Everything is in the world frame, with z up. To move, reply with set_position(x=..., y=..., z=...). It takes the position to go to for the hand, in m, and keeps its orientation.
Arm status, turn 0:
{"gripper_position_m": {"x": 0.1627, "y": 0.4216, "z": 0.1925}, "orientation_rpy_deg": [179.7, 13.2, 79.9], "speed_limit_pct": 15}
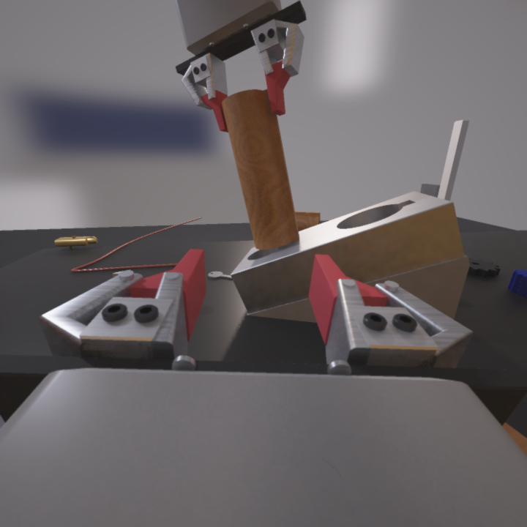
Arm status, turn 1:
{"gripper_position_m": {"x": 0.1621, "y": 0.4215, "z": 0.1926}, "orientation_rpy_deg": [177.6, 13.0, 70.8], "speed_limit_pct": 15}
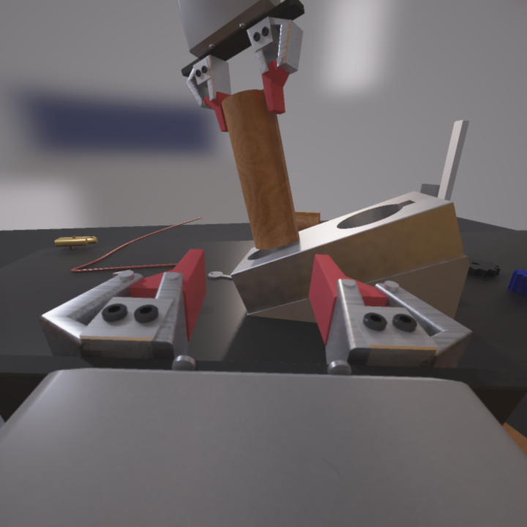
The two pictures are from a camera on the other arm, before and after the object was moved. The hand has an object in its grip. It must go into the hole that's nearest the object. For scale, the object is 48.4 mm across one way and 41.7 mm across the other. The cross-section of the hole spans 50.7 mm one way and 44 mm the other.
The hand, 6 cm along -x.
set_position(x=0.1021, y=0.4215, z=0.1926)
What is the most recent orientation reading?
[177.6, 13.0, 70.8]
